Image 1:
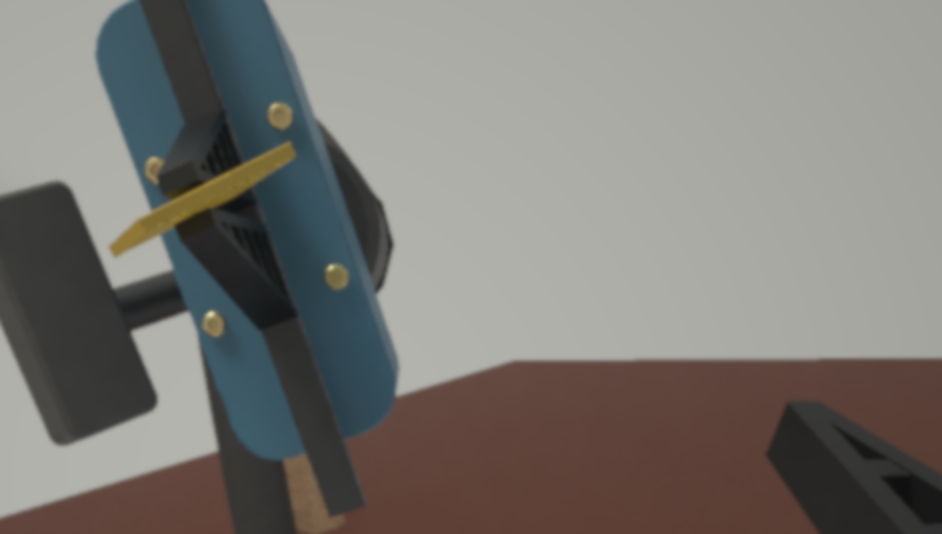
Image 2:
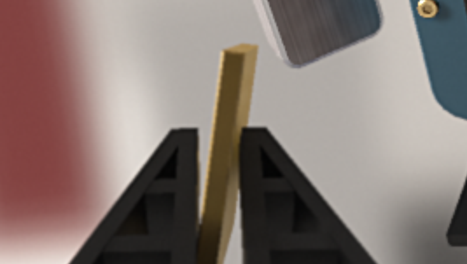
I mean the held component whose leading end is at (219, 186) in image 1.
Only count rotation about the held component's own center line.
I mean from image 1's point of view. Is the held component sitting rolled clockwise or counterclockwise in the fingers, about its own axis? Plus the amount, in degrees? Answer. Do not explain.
8° counterclockwise
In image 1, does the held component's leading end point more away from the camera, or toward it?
toward
